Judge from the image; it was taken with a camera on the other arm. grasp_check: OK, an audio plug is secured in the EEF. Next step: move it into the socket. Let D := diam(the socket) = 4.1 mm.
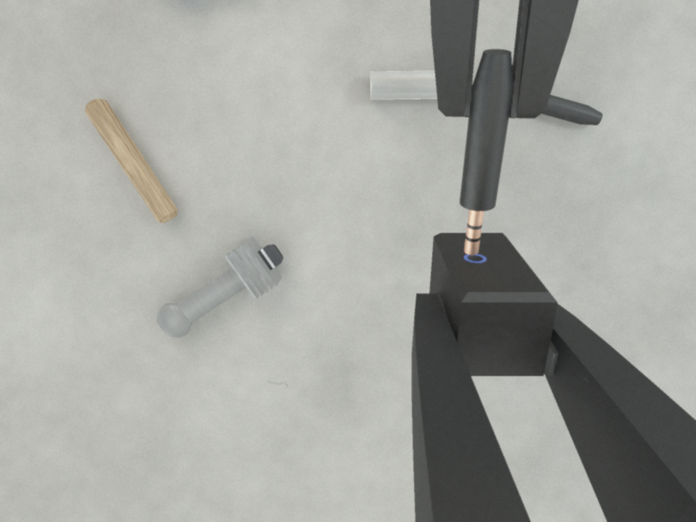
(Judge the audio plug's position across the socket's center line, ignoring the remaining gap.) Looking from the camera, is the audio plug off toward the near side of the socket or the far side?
Near side
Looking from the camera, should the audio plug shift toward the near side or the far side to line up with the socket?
Far side
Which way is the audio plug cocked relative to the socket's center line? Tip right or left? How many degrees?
Left, 1°
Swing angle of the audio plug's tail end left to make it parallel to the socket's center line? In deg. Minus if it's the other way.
1
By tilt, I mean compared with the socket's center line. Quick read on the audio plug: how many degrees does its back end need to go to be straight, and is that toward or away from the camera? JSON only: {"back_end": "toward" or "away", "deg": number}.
{"back_end": "away", "deg": 9}
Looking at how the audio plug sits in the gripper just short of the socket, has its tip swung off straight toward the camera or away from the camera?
Its tip has swung 9° away from the camera.
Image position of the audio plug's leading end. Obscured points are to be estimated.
(470,252)
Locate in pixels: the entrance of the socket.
(475,258)
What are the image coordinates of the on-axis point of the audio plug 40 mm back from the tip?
(491,91)
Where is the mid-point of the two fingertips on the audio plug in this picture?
(488,117)
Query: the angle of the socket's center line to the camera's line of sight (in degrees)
67°
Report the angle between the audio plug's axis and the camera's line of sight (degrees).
58°
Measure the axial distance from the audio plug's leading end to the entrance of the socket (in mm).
2.4 mm
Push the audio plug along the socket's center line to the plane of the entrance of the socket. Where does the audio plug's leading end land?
(470,261)
